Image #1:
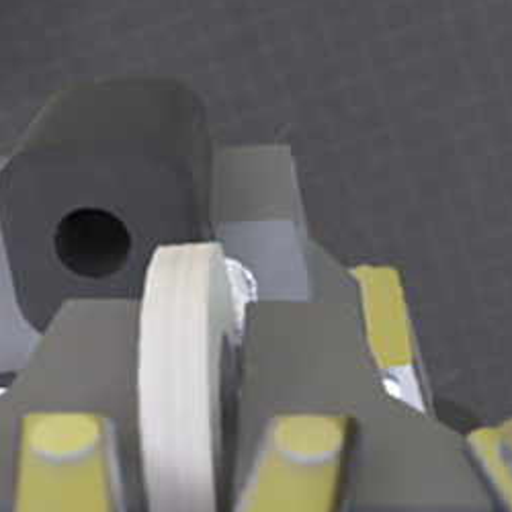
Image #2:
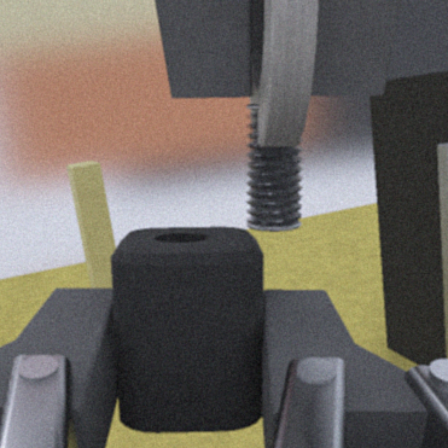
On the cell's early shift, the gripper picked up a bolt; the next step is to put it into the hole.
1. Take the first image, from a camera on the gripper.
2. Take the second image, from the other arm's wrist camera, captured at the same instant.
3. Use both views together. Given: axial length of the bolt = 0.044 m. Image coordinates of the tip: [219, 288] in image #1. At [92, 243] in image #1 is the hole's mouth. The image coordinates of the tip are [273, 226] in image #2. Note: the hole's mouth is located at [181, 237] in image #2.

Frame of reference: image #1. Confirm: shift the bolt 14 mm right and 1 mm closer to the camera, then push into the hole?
No. That move goes the wrong way. Swing the bolt's tail end 2° closer to the camera, pivoting on its tip. Shift the bolt 14 mm left and 1 mm closer to the camera. Then guide it straight in.
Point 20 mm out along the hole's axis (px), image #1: [59, 332]
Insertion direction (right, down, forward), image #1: [0.00, -0.44, 0.90]
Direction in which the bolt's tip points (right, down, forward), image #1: [0.00, -0.47, 0.88]
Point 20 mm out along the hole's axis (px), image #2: [178, 98]
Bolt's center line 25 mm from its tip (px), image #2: [275, 35]
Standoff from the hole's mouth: 2 mm
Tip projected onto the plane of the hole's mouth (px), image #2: [273, 243]
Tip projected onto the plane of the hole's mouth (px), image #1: [220, 278]
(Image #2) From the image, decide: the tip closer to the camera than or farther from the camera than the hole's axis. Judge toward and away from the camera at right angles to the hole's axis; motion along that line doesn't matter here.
Closer
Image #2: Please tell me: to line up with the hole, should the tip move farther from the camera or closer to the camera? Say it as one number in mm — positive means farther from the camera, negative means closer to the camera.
5
